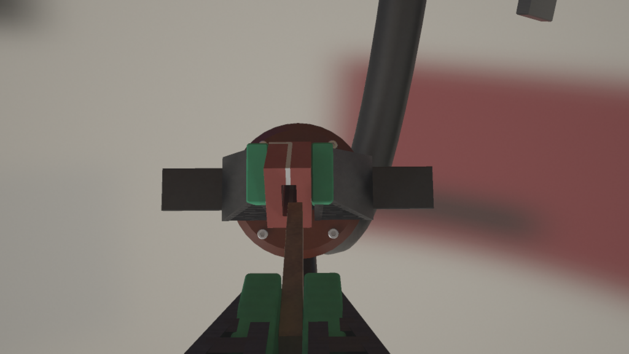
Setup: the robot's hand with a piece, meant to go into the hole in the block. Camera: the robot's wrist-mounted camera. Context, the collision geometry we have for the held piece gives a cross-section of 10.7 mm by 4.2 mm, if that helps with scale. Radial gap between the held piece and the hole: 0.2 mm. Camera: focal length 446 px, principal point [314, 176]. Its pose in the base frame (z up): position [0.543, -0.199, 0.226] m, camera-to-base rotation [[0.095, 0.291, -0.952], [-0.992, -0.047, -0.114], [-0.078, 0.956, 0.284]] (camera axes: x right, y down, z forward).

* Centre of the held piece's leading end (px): [295, 219]
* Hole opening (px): [289, 200]
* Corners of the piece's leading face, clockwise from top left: [288, 202], [302, 202], [303, 235], [289, 235]
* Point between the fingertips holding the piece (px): [293, 311]
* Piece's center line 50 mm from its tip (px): [292, 332]
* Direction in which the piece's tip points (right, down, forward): [-0.03, -0.34, 0.94]
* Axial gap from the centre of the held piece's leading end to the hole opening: 0.6 cm
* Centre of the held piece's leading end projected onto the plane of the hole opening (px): [296, 208]
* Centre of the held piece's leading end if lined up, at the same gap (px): [288, 211]

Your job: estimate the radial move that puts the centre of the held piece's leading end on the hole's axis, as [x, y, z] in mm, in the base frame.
[0.3, 2.3, -2.6]

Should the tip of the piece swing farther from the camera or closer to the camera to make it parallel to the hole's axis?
Closer

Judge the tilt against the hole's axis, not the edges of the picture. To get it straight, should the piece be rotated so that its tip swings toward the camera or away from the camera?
Toward the camera

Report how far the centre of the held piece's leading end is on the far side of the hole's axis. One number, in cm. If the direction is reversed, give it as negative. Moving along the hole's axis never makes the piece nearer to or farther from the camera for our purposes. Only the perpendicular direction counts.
0.3

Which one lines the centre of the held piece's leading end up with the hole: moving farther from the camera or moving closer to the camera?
Closer

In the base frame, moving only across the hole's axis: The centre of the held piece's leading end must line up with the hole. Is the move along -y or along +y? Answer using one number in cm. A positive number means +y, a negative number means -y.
0.2

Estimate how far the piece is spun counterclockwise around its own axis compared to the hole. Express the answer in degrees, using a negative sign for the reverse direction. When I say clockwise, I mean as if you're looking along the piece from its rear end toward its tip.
0

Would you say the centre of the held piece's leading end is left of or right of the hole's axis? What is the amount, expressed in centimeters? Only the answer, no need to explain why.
Right, 0.2 cm

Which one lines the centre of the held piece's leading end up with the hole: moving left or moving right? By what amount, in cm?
Left, 0.2 cm

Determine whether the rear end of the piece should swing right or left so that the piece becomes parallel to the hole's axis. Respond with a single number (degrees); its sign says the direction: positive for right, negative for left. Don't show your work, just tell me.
-1

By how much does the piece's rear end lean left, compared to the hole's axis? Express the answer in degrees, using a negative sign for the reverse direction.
-1
